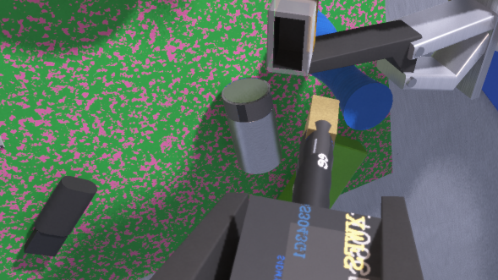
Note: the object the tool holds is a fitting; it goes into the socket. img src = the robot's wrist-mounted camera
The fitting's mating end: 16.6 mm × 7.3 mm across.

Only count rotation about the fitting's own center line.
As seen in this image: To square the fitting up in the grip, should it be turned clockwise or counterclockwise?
Counterclockwise
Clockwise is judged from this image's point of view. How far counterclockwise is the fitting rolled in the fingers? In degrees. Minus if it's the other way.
-15
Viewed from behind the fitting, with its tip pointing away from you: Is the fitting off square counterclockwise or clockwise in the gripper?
Clockwise
